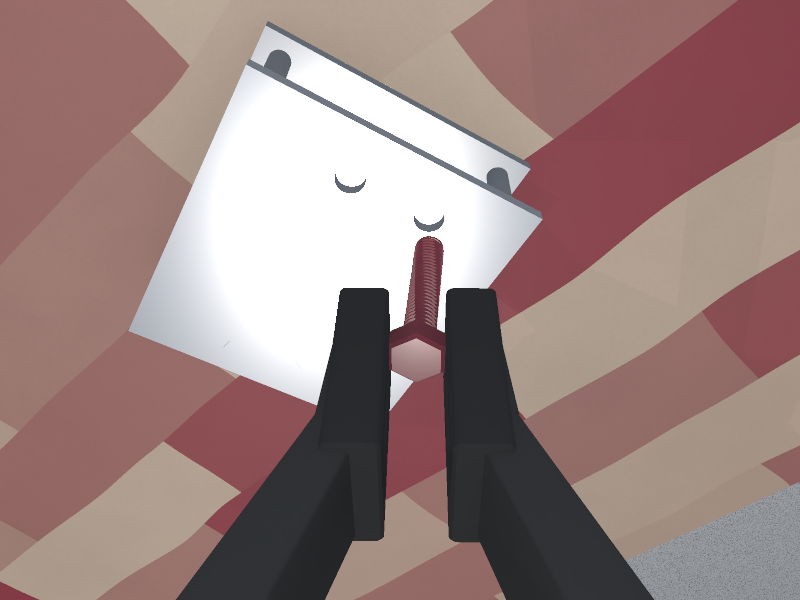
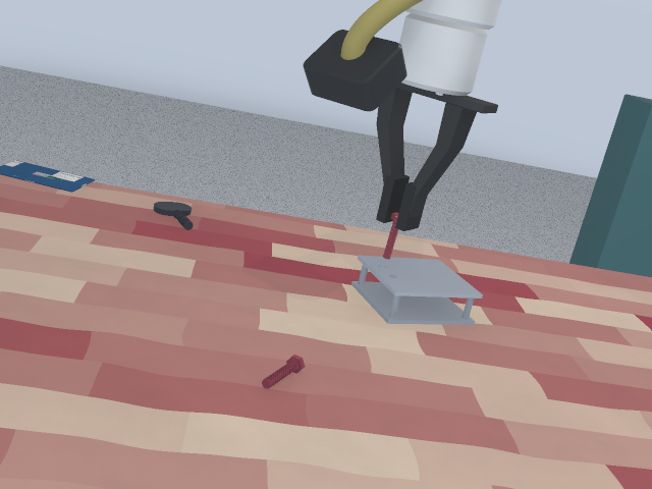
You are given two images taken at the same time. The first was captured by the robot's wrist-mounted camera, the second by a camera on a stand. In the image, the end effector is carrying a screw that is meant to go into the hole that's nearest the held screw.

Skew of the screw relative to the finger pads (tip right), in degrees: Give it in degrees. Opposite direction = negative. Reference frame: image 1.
4
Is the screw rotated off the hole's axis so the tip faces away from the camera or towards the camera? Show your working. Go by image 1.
Tip at [429, 247]
30 mm back along its center line: [418, 340]
If it were straight, that would be at [431, 345]
The difference has a component of 5.3 px towards the camera
At about 4.41 px/mm, that's 5.3 / 4.41 = 1.2 mm
Its rear end leans asin(1.2 / 30) = 2° that way, so its tip points away from the camera
So: Away
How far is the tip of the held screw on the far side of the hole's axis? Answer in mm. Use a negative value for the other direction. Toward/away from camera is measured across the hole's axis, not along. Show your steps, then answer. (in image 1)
Image 1: tip at [429, 247], hole at [429, 218]
Image 2: tip at [386, 257], hole at [382, 266]
Let g be the gap along the axis, d the offset away from image 1's camera, and s the offset to the right in image 1
s ≈ 0.0 mm
In image 1 it looks 5.8 mm out along the axis: 0.53 g + 0.85 d = 5.8
In image 2 it looks 7.2 mm out along the axis: 0.94 g + 0.29 d + 0.16 s = 7.2
Solving: g = 6.9 mm, d = 2.5 mm
So: 2.5
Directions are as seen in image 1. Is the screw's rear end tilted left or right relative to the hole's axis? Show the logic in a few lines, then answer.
Tip at [429, 247]
30 mm back along its center line: [418, 340]
If it were straight, that would be at [431, 345]
The difference has a component of 12.3 px left
At about 5.84 px/mm, that's 12.3 / 5.84 = 2.1 mm
Its rear end leans asin(2.1 / 30) = 4° that way, so its tip points right
So: Left
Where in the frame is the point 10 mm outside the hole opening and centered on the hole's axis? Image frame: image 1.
[429, 245]
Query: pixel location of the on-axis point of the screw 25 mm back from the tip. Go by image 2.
[395, 227]
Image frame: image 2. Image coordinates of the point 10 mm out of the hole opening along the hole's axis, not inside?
[385, 254]
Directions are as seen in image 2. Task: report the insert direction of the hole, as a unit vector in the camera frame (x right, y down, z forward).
[-0.20, 0.92, 0.32]
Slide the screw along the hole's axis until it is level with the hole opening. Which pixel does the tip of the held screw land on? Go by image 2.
[384, 265]
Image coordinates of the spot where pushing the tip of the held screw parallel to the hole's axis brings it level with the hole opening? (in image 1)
[429, 229]
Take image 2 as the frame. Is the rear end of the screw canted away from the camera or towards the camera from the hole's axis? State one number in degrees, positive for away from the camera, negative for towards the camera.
-4
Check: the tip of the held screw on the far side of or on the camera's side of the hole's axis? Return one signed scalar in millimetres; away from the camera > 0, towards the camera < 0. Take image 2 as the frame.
2.3
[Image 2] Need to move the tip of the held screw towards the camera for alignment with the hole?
Yes
